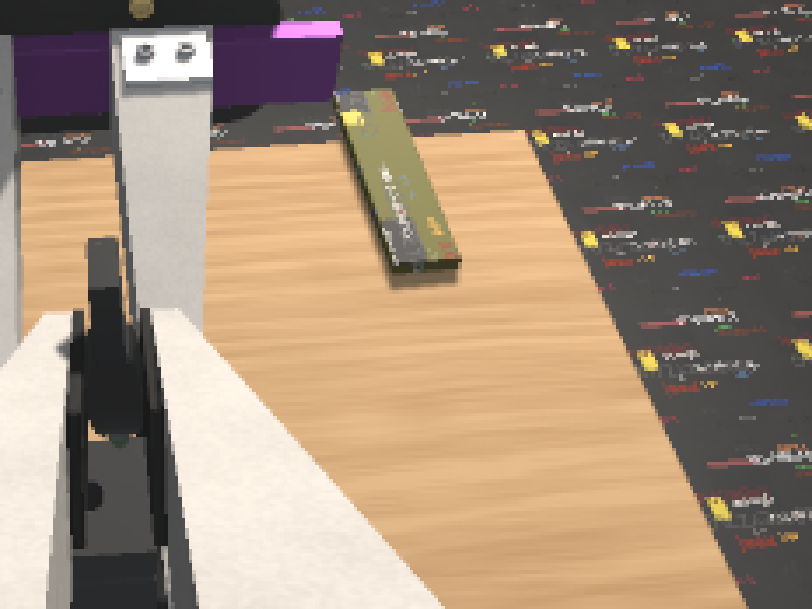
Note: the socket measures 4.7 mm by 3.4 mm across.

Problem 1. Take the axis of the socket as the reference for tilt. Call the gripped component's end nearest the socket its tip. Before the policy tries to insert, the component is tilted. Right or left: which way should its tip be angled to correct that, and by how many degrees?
Left, 3 degrees
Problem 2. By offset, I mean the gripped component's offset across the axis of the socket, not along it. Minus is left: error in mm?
4 mm
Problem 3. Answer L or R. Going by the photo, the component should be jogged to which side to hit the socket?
L
